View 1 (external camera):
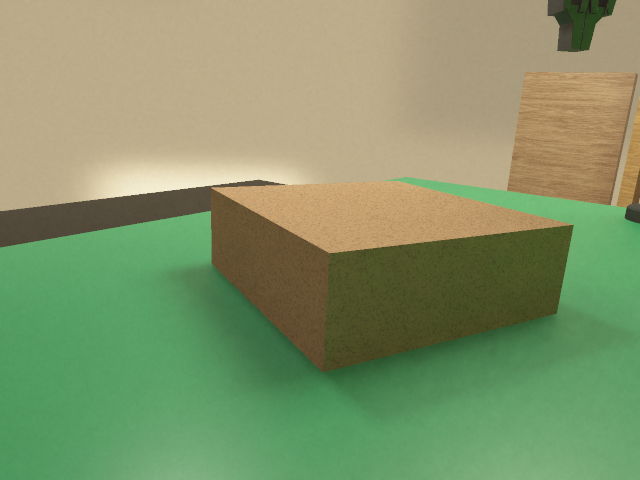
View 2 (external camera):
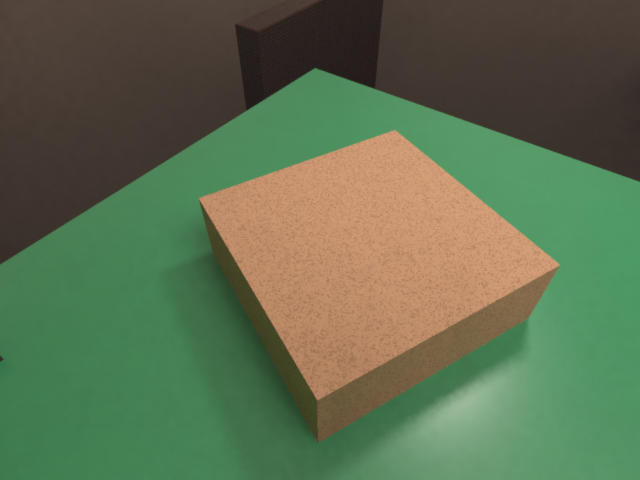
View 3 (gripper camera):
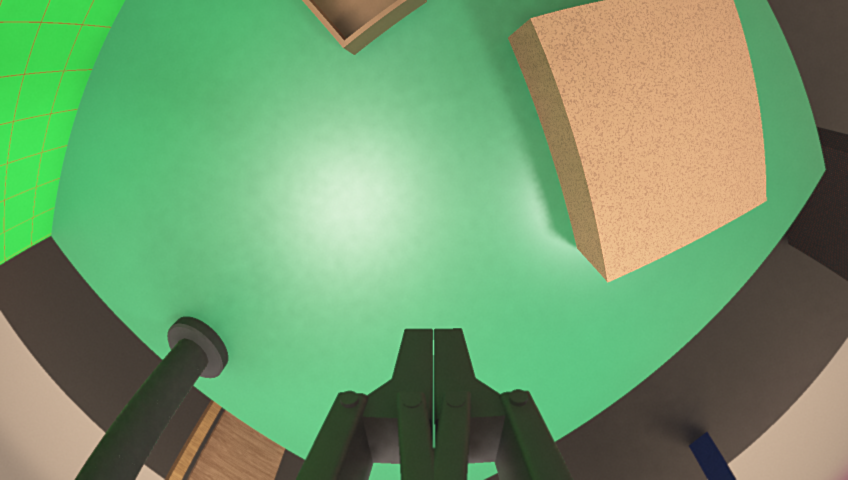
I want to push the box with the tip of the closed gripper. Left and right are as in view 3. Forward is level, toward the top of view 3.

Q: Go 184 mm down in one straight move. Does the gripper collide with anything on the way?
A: No.
